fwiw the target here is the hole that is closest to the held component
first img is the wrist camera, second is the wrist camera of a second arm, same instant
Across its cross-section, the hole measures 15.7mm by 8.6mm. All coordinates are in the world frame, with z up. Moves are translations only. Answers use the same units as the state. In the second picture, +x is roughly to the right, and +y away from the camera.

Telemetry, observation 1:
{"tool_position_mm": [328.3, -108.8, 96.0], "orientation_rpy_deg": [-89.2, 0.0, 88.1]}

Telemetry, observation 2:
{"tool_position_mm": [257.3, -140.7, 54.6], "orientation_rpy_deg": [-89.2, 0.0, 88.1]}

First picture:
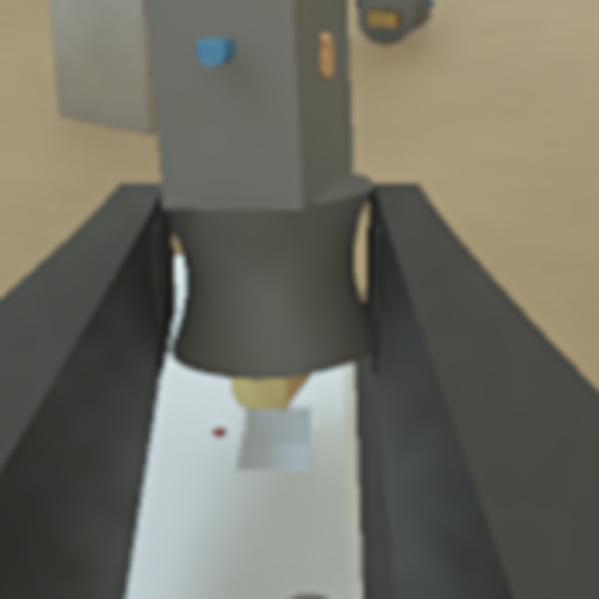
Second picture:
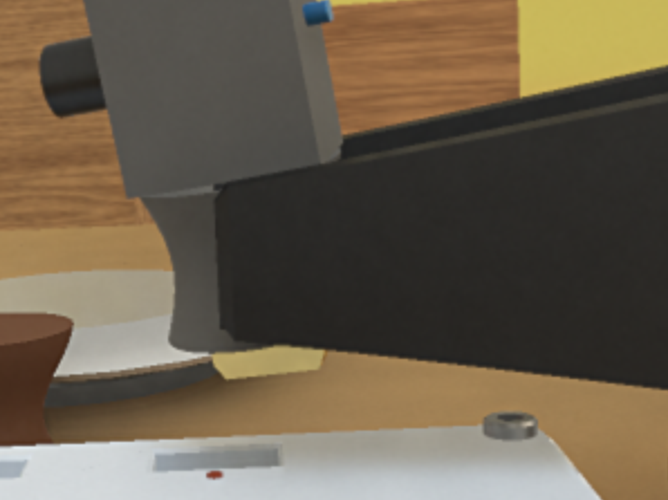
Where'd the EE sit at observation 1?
[328.3, -108.8, 96.0]

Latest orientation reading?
[-89.2, 0.0, 88.1]

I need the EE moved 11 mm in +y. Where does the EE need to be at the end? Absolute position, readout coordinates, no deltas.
[257.3, -129.7, 54.6]

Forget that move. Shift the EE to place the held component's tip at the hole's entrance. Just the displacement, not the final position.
[-8.2, 0.2, -11.1]
